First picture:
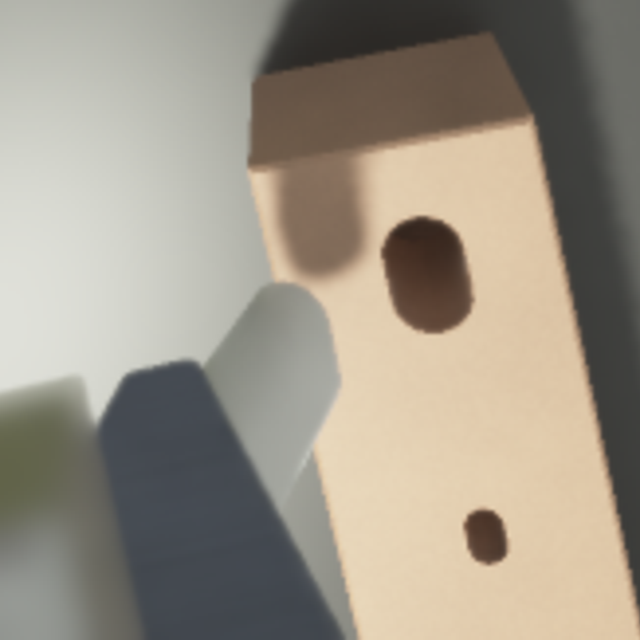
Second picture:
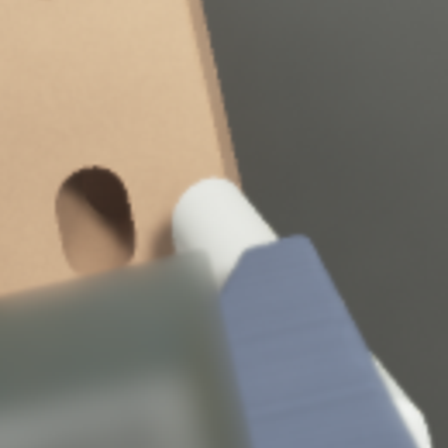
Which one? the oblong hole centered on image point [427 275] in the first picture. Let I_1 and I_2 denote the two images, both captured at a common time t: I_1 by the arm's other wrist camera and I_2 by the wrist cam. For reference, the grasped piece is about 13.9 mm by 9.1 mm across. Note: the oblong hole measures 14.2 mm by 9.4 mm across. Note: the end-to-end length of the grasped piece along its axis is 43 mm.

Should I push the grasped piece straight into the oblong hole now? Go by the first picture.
Not yet. Tilt the grasped piece's back end 20° to the right and 7° further from the camera, pivoting on its leading end. Shift the grasped piece 15 mm to the right. Then slide it straight in.
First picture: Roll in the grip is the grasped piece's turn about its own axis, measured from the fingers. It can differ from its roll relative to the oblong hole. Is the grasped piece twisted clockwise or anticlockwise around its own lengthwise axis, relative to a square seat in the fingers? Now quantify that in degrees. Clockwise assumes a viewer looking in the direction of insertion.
0°
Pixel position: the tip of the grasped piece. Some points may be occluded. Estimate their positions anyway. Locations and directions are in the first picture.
(297, 343)
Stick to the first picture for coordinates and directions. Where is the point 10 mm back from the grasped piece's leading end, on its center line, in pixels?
(263, 399)
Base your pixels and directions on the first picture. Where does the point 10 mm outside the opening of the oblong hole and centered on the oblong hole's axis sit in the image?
(440, 332)
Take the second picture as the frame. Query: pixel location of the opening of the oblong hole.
(95, 223)
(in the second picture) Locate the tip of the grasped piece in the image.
(210, 233)
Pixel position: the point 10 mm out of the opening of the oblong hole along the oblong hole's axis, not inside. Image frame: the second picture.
(84, 260)
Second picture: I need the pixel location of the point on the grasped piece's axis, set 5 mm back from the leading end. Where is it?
(224, 254)
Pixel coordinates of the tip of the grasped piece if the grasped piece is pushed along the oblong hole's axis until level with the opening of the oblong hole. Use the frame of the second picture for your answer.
(211, 200)
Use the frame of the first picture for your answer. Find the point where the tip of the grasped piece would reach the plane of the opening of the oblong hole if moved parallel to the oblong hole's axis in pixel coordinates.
(295, 288)
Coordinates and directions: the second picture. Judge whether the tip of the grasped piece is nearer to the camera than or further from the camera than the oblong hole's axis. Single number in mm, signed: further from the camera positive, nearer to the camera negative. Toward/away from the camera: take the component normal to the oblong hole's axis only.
-5
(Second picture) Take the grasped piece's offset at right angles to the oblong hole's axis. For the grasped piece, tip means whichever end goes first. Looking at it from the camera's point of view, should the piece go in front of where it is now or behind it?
behind
